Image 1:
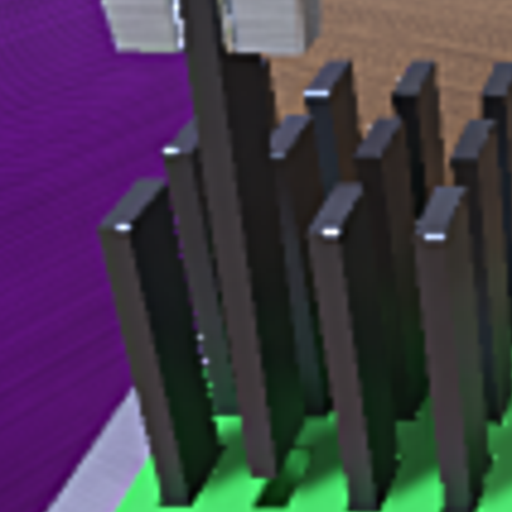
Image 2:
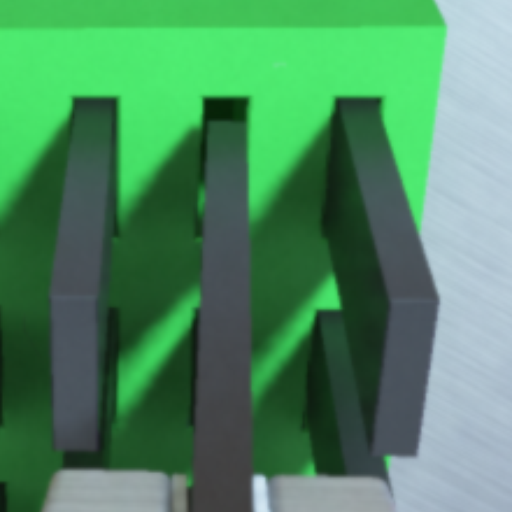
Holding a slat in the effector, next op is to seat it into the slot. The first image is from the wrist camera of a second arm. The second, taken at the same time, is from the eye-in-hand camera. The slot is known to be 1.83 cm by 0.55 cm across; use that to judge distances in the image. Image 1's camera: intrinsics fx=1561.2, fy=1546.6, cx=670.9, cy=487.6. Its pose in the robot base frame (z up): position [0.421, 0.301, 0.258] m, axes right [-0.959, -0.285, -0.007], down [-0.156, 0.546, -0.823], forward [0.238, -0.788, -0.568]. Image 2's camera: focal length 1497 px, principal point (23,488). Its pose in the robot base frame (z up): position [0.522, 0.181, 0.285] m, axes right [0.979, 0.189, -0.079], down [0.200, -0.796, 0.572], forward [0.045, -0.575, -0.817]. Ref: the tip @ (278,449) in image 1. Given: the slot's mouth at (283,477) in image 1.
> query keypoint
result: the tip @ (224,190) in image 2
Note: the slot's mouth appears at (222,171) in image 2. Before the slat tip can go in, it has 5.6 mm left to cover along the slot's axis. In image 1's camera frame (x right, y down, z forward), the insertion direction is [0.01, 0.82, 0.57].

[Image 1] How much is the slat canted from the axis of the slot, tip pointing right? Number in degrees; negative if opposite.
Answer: -2.0
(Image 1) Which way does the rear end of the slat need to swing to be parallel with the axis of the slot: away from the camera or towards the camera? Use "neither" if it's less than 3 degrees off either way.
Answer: neither
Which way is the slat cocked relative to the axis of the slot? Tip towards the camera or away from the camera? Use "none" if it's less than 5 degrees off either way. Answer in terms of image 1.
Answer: none
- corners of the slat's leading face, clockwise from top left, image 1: (279,421), (305,423), (277,479), (249,477)
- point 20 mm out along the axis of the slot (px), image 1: (265,376)
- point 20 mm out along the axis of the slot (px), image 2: (227,242)
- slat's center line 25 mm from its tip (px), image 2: (222,285)
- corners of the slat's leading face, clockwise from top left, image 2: (208,120), (247,121), (238,256), (201,255)
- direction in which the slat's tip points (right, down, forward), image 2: [0.12, -0.57, 0.81]
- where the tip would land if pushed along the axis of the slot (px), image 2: (222,171)
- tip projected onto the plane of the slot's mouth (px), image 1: (283,477)
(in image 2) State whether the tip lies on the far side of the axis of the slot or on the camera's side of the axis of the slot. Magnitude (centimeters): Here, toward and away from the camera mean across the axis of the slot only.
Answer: 0.01 cm to the far side
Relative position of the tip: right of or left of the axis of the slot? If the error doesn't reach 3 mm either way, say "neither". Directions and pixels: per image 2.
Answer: neither
